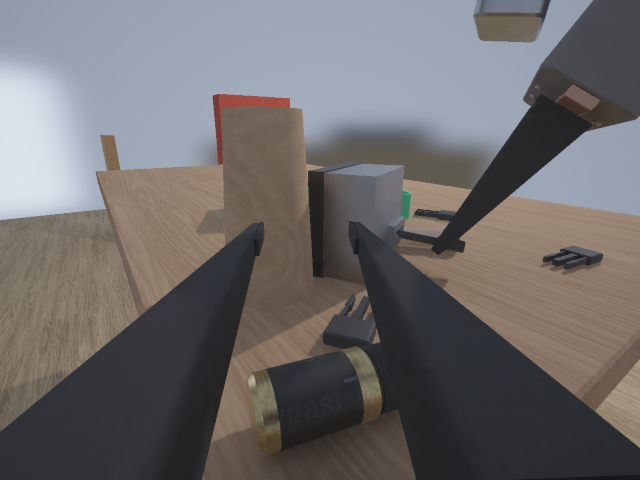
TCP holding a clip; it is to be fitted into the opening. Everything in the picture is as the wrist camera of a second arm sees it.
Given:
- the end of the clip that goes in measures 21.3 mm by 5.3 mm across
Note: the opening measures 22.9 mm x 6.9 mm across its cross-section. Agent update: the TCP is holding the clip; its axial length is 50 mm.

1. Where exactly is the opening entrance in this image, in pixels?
(399, 232)
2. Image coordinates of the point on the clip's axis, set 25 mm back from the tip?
(431, 240)
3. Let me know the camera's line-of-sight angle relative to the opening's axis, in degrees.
78
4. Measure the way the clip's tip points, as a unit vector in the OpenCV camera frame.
[-0.89, -0.21, 0.40]
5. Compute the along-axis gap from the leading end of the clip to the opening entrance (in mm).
2
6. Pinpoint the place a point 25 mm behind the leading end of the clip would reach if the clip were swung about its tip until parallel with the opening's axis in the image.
(431, 238)
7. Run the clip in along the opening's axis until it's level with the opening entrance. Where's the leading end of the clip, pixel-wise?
(398, 234)
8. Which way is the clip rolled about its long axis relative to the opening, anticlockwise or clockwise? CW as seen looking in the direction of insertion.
Clockwise
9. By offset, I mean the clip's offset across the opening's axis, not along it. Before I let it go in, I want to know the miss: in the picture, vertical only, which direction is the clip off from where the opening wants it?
Down
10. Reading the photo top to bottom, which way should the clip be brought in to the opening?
Toward the top
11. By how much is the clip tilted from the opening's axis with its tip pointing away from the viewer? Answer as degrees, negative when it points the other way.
-1
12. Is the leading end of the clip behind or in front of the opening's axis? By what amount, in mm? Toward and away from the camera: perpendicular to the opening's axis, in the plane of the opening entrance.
Can't tell exactly from this view: probably between 11 mm in front and 5 mm behind. A closer look or another angle would help.
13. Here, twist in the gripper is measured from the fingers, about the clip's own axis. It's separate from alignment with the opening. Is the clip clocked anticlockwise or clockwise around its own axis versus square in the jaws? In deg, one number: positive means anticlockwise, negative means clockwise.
-18
